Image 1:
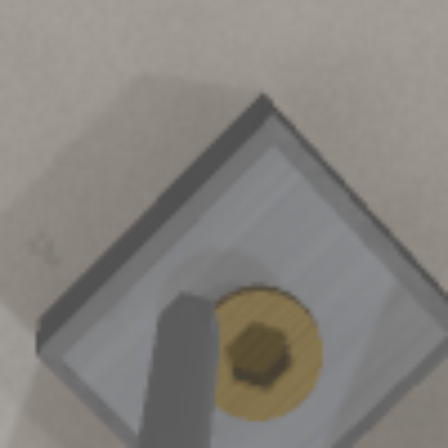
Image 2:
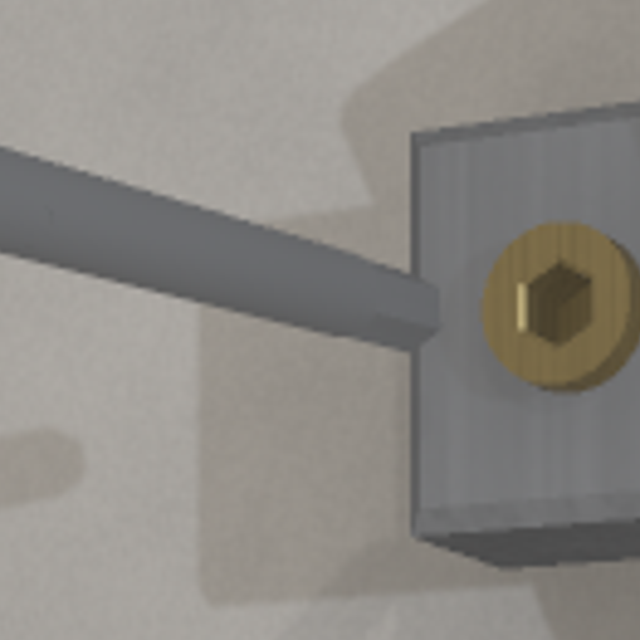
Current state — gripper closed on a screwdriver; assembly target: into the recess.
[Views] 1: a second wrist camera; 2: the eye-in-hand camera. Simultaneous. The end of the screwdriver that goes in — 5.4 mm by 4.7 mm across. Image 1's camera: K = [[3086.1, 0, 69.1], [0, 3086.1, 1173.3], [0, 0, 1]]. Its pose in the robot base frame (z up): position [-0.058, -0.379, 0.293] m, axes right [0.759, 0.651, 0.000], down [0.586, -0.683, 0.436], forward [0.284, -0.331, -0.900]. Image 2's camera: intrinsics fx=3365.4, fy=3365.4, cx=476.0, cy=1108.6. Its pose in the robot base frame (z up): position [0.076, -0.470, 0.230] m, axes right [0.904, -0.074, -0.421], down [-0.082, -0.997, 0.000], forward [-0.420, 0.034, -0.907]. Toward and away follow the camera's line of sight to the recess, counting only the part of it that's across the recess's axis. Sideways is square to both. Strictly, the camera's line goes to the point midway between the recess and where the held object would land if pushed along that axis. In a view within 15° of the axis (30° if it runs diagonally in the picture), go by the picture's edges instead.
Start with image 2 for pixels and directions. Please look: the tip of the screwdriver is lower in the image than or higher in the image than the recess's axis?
Lower
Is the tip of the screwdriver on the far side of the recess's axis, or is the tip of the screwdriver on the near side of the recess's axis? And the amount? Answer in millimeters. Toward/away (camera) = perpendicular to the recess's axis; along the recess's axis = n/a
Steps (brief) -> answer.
Tip at (410, 313), recess at (555, 302)
Gap along the axis ≈ 7.1 mm
Pushed straight in, it lands at (456, 335)
Its miss has a component of 75.0 px to the far side
Scale that way ≈ 13.01 px/mm
Offset = 75.0 / 13.01 = 5.8 mm
Final answer: Far side, 5.8 mm
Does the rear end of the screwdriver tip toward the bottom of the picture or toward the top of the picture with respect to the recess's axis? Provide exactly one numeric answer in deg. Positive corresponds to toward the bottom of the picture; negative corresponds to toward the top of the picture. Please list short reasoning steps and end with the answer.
Tip at (410, 313)
30 mm back along its center line: (187, 251)
If it were straight, that would be at (187, 204)
The difference has a component of 42.1 px toward the bottom of the picture
At about 17.29 px/mm, that's 42.1 / 17.29 = 2.4 mm
Its rear end leans asin(2.4 / 30) = 5° that way, so its tip points toward the top of the picture
Final answer: +5
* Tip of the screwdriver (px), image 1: (190, 322)
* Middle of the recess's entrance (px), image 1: (259, 357)
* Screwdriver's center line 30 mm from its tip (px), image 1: (177, 422)
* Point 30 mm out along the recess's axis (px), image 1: (280, 432)
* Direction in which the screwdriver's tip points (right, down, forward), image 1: [0.07, -0.49, 0.87]
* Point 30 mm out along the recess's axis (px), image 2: (355, 194)
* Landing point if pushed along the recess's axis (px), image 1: (187, 306)
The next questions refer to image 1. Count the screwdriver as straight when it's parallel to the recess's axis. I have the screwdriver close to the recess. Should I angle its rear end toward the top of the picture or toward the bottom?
Top
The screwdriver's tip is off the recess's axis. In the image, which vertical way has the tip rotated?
Up
